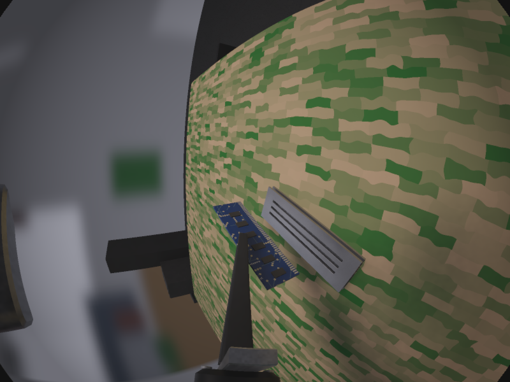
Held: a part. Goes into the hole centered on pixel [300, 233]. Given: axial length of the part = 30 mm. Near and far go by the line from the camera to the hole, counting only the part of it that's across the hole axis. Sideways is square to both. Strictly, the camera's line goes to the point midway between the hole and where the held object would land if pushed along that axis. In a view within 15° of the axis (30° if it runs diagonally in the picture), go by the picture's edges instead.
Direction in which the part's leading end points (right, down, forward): [0.84, -0.13, 0.53]
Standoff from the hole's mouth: 30.9 mm
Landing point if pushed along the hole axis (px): [291, 226]
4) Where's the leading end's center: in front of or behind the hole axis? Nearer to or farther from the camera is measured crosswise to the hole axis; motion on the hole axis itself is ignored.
Behind
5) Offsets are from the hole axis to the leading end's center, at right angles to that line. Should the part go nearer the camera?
Yes
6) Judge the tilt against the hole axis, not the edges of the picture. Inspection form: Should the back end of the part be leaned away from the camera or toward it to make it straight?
The back end should be leaned 2° toward the camera.
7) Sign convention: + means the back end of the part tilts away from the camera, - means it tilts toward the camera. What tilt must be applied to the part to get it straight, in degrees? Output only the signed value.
-2
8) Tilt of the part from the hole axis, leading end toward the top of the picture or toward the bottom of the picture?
Up
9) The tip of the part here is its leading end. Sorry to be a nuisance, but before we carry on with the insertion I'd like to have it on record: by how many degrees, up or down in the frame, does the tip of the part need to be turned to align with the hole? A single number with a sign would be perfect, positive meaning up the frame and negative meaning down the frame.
-2°
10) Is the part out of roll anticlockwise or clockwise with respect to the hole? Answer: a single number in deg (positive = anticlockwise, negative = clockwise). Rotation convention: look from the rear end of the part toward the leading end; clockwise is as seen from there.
-5
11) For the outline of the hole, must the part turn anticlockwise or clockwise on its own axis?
Anticlockwise
